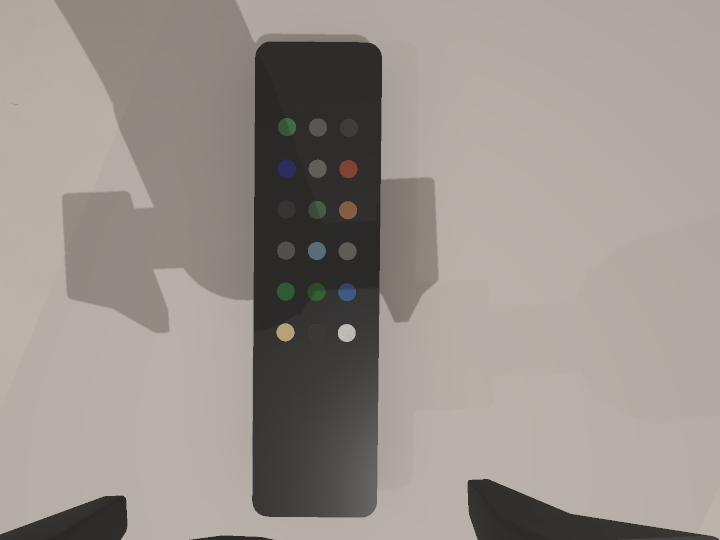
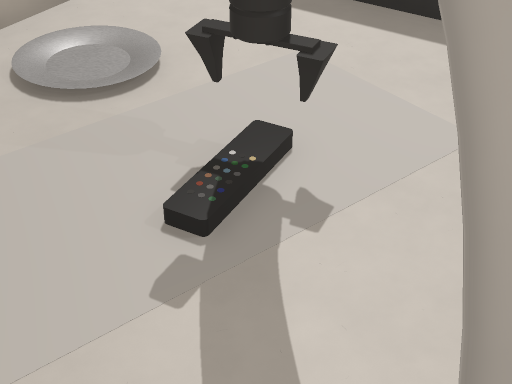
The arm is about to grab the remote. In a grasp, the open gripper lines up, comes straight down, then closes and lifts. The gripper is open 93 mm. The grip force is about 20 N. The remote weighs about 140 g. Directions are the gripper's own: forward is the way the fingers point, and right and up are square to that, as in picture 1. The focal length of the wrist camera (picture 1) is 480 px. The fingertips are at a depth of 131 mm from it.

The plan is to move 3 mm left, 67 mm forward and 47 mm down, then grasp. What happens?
The fingers miss it, and close on air.

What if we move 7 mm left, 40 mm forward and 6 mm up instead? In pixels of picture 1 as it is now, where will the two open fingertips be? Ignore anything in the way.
(160, 438) and (421, 426)

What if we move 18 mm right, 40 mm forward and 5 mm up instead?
(232, 438) and (493, 426)
